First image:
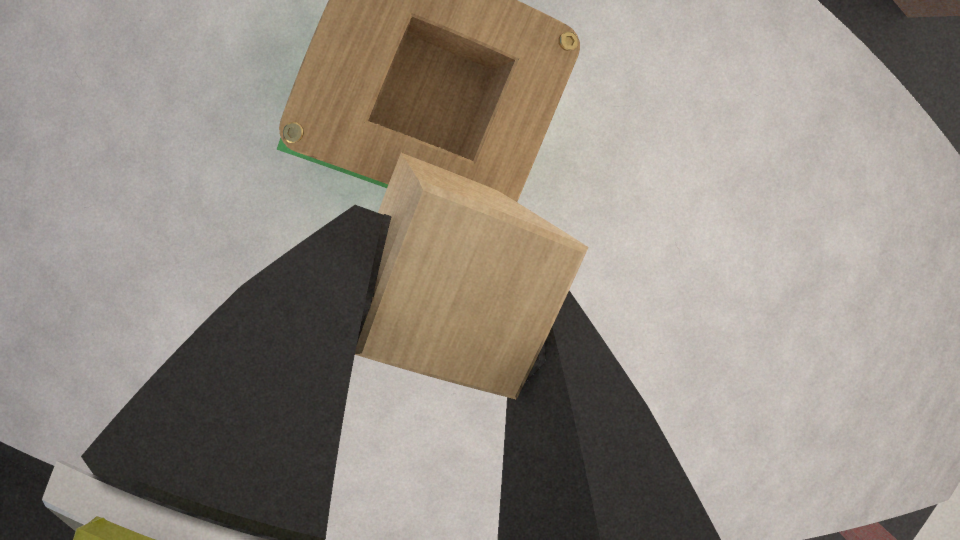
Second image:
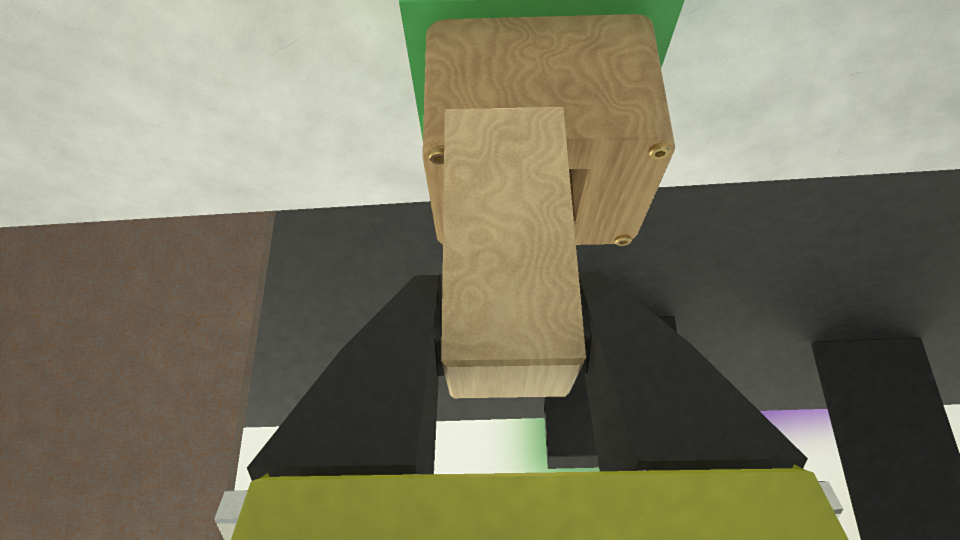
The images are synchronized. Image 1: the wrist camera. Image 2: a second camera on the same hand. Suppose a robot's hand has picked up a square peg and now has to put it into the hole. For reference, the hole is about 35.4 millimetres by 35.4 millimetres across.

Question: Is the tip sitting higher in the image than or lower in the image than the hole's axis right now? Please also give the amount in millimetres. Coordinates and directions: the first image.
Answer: 40.6 mm lower
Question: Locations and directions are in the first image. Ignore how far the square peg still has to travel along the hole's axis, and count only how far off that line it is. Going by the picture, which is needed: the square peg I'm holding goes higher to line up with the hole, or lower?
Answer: higher
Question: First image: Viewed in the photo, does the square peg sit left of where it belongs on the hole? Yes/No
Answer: Yes
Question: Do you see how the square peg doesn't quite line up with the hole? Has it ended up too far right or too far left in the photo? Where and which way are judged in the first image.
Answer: It's ended up too far left.
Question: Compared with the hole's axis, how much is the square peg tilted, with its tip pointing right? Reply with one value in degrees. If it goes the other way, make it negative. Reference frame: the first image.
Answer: 0
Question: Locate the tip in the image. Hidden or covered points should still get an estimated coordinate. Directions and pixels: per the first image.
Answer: [430, 219]
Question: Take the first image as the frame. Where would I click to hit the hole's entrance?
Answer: [442, 88]
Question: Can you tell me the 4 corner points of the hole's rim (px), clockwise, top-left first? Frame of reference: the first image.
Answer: [411, 15], [516, 59], [473, 161], [367, 120]
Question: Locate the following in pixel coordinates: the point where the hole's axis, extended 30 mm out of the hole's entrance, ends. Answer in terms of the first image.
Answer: [457, 80]
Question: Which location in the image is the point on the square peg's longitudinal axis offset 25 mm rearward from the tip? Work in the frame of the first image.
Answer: [439, 238]
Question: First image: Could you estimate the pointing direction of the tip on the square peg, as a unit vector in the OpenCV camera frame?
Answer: [-0.20, -0.29, 0.94]
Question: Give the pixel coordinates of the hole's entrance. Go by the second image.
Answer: [532, 199]
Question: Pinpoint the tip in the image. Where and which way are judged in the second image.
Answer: [502, 141]
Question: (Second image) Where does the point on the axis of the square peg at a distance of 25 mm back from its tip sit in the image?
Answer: [505, 214]
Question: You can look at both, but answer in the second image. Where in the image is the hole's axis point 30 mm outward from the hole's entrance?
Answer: [536, 276]
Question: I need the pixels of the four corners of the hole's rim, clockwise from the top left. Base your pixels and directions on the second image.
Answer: [481, 172], [588, 170], [575, 223], [483, 225]
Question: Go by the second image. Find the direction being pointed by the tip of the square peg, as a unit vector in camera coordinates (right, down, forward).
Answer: [-0.01, -0.91, 0.42]
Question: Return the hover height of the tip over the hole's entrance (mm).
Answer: 3.7
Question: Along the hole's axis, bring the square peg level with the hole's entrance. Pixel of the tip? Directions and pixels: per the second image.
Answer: [502, 131]
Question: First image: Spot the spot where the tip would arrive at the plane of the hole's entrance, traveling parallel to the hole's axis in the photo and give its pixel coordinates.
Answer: [429, 217]
